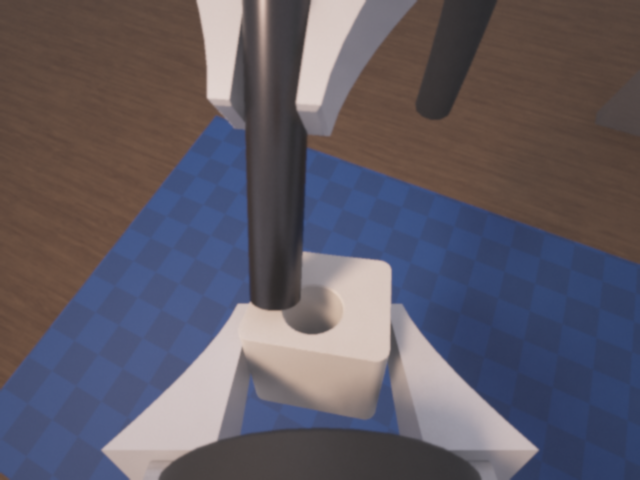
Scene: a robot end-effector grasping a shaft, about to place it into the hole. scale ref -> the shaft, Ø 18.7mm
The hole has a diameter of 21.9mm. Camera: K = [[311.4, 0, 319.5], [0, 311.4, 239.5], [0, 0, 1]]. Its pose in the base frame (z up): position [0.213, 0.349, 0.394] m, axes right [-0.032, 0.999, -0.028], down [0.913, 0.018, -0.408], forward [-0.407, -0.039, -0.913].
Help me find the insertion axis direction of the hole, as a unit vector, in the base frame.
[0.45, 0.00, -0.89]

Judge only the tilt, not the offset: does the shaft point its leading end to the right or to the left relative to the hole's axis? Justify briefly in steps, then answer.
Leading end at [275, 296]
50 mm back along its center line: [276, 156]
If it were straight, that would be at [256, 172]
The difference has a component of 19.6 px to the right
At about 3.52 px/mm, that's 19.6 / 3.52 = 5.6 mm
Its rear end leans asin(5.6 / 50) = 6° that way, so its leading end points to the left
Answer: left

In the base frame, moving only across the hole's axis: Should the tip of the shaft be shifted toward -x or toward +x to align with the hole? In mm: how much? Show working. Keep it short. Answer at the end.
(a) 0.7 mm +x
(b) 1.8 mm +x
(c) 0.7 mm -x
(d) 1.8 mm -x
Move to the right ≈ 13.3 mm, along [-0.16, 0.98, -0.08]
Move further from the camera ≈ -4.5 mm, along [-0.88, -0.18, -0.44]
x: 13.3 × -0.16 + -4.5 × -0.88 = 1.8 mm
Answer: b

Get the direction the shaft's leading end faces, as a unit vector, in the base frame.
[0.71, -0.06, -0.70]

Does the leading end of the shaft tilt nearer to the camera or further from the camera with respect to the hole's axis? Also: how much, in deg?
nearer, 18°

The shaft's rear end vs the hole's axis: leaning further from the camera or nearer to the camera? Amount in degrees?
further, 18°

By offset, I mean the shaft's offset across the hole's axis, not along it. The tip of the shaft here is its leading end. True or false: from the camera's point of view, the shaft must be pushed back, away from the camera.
False

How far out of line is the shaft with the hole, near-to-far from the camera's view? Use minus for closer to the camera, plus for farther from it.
+4.5 mm

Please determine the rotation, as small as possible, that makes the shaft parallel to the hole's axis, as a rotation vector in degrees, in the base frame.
[3, 19, 1]
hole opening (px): [313, 307]
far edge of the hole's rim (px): [309, 285]
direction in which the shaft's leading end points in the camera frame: [-0.06, 0.93, 0.36]
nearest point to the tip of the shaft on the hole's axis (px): [313, 302]
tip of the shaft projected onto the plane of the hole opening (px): [276, 302]
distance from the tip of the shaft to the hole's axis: 14.0 mm
